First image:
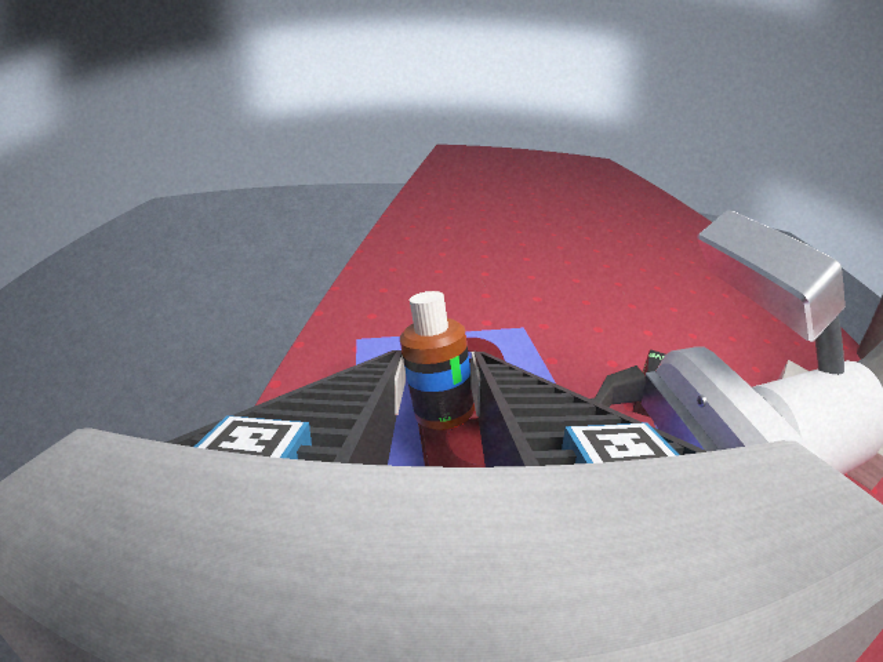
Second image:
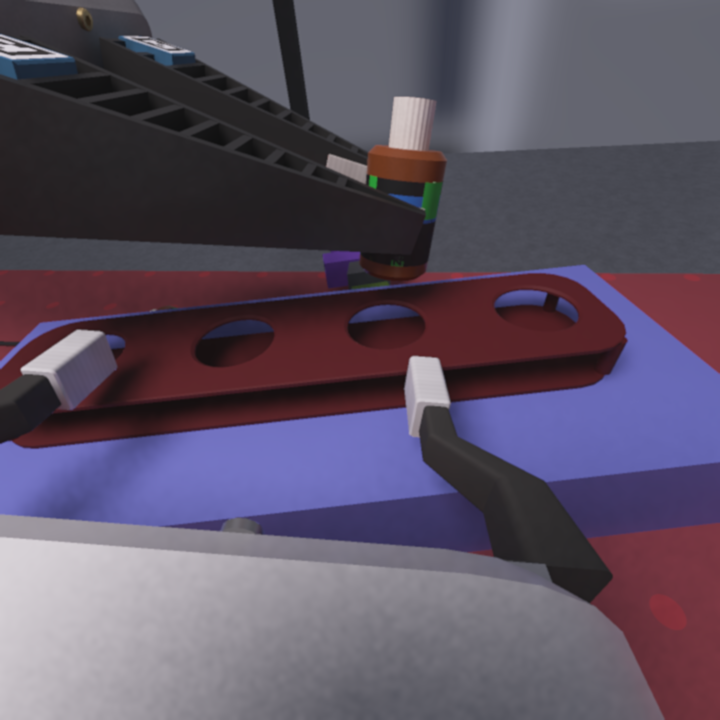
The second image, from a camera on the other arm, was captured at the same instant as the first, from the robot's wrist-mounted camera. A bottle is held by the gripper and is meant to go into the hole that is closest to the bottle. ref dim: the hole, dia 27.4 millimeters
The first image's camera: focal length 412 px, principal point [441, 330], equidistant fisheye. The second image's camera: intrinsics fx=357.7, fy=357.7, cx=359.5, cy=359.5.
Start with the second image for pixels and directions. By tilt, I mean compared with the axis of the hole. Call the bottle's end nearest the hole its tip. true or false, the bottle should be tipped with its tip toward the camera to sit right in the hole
false
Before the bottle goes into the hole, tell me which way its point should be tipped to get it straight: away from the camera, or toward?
Away
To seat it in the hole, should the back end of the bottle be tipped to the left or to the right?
left
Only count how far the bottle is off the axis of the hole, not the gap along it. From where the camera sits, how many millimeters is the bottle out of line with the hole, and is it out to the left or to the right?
2.5 mm, to the right
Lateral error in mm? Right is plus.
2.5 mm
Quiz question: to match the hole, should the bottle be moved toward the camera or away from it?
Toward it
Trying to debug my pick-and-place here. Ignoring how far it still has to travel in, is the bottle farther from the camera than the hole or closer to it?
Farther
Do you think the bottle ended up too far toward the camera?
No
